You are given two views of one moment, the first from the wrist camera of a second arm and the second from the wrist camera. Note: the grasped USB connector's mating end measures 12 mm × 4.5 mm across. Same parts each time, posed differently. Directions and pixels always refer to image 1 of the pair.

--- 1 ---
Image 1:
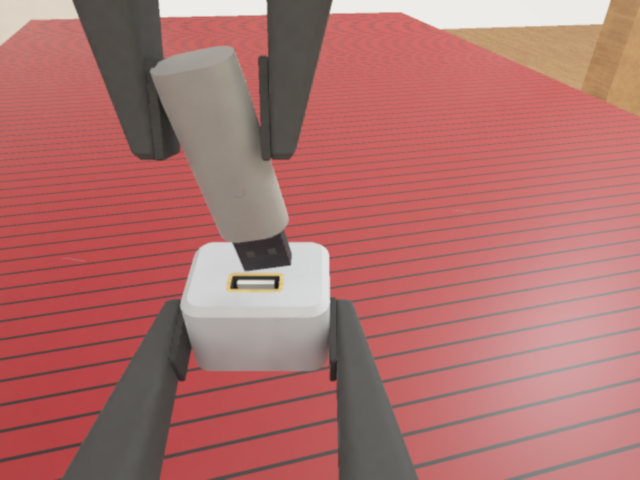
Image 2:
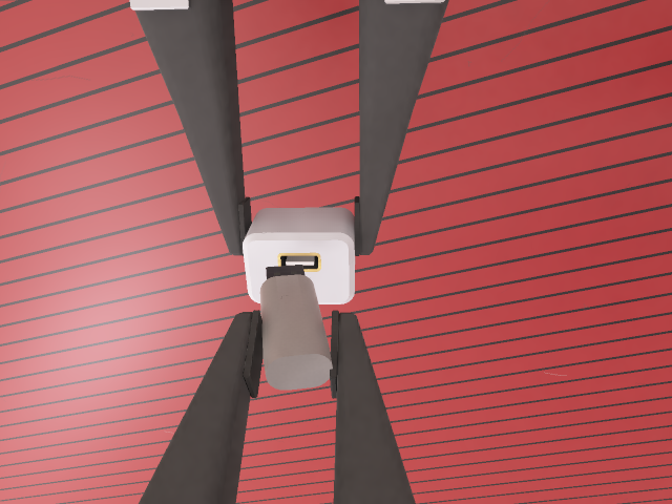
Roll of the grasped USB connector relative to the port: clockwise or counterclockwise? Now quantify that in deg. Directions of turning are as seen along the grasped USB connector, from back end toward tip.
Clockwise, 1°
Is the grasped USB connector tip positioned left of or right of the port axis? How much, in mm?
Right, 3.9 mm
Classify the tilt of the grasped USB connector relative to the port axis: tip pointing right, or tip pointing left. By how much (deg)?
Right, 11°
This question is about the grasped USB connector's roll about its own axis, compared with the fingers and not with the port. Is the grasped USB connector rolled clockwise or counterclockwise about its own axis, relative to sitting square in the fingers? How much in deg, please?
Clockwise, 1°
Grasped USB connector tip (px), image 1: (268, 263)
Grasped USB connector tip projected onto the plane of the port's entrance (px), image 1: (270, 284)

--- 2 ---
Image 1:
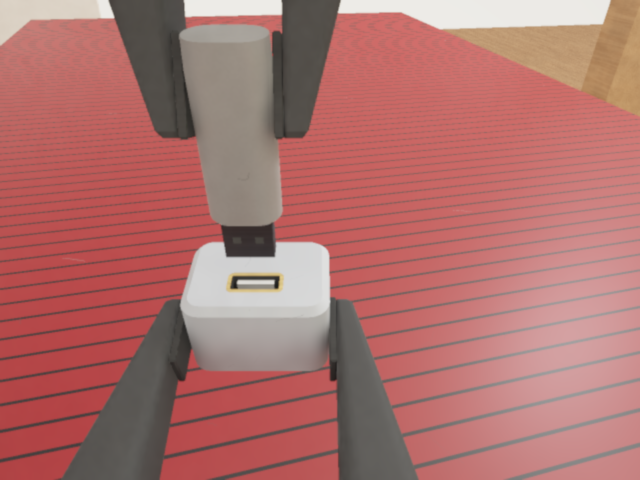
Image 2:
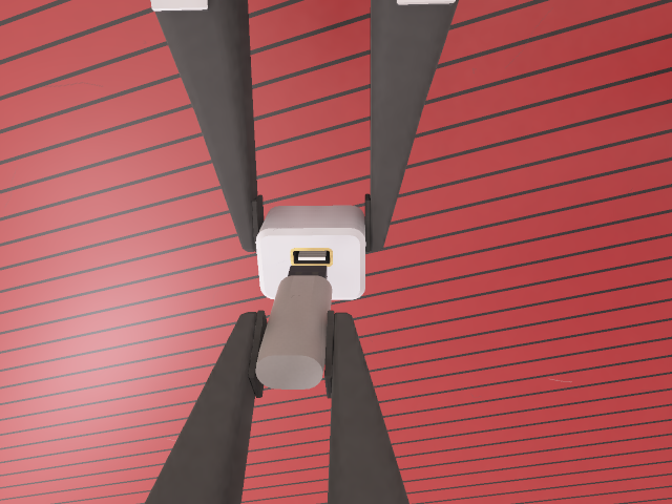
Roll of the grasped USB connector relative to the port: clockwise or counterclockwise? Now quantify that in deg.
0°
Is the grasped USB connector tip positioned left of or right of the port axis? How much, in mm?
0.0 mm
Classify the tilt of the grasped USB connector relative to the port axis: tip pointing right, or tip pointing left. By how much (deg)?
0°
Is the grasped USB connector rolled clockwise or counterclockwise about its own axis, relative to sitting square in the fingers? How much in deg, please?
0°
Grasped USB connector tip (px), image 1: (251, 252)
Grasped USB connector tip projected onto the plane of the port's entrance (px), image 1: (255, 282)
